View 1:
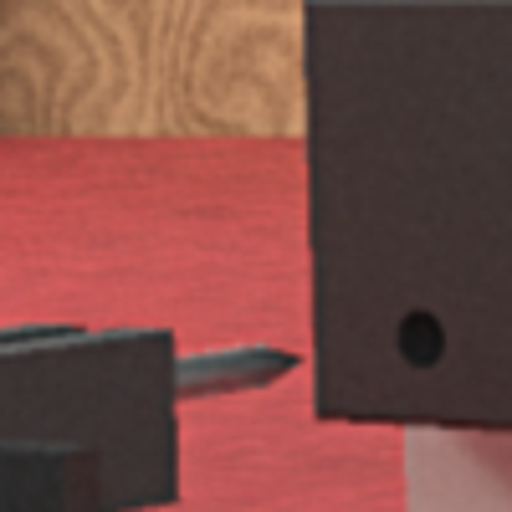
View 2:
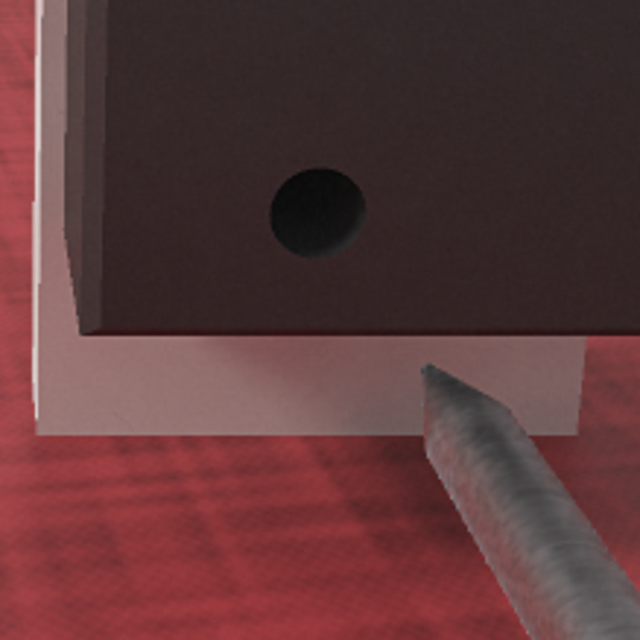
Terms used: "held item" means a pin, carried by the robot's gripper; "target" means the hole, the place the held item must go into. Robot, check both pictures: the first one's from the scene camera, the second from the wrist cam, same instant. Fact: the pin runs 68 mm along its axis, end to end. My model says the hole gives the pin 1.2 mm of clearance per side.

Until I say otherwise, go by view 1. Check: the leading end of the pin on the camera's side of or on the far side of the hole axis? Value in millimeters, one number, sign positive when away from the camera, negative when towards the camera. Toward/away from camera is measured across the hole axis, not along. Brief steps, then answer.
View 1: tip at (302,359), hole at (420,338)
View 2: tip at (427,369), hole at (317,213)
Let g be the gap along the axis, d the offset away from view 1's camera, and s the offset downward in view 1
s ≈ 0.2 mm
In view 1 it looks 15.4 mm out along the axis: 0.61 g + 0.8 d = 15.4
In view 2 it looks 0.8 mm across the axis (right is positive): -0.92 d - 0.39 s = 0.8
Solving: g = 26.5 mm, d = -1.0 mm
Answer: -1.0
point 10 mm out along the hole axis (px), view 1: (374,346)
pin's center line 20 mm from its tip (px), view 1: (203,375)
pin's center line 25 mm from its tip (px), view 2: (587,619)
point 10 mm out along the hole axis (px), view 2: (348,263)
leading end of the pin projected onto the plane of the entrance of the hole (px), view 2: (329,214)
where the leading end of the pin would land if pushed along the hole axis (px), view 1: (426,339)

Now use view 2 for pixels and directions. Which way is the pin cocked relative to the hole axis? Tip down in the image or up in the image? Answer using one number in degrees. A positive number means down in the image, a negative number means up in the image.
0

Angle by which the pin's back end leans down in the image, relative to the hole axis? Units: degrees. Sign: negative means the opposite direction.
0
